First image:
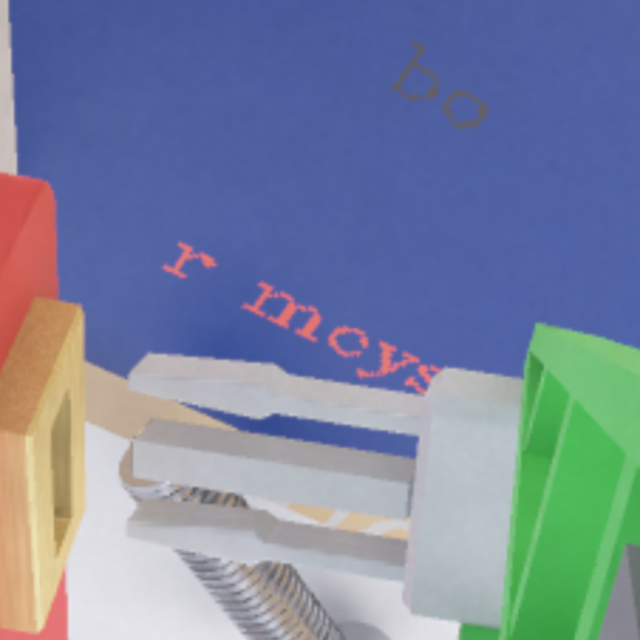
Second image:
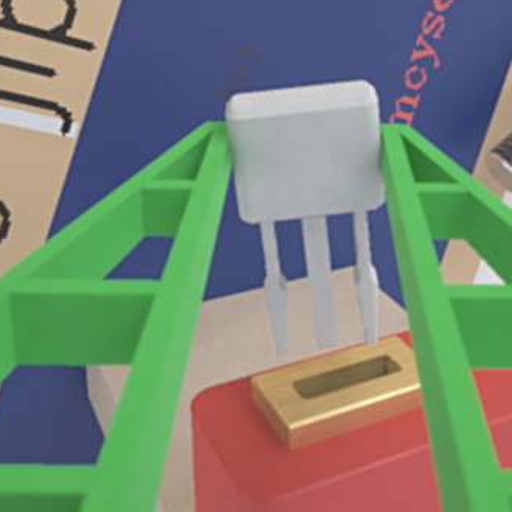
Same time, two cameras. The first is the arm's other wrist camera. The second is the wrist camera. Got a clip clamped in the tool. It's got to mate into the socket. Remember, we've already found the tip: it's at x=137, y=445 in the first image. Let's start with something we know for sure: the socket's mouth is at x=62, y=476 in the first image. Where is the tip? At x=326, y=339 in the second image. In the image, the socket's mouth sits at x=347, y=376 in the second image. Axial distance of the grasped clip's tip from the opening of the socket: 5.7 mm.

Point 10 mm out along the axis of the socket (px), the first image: x=177, y=496
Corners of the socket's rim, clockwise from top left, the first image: x=69, y=382, x=72, y=515, x=55, y=563, x=50, y=431
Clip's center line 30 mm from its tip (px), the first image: x=474, y=499
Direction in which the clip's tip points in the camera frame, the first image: [-0.99, -0.15, 0.05]
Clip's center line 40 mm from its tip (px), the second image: x=302, y=117
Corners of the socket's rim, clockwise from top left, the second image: x=289, y=382, x=387, y=353, x=404, y=370, x=303, y=401
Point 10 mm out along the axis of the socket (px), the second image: x=347, y=320
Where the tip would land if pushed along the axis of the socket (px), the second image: x=326, y=370
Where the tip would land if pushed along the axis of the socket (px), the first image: x=71, y=433
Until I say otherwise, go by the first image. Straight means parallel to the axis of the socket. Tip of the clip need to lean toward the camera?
Yes
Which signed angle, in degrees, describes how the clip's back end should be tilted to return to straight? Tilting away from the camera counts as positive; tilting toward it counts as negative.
+9°
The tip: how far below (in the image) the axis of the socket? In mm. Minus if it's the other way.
-4
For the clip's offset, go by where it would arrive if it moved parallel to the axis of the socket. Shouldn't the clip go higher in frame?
No
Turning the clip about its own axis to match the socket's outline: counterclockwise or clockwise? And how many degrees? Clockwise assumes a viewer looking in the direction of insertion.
Counterclockwise, 23°
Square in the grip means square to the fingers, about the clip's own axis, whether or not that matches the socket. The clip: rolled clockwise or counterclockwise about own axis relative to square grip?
Counterclockwise
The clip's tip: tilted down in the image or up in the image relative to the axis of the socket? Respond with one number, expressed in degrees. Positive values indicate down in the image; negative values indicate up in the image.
1
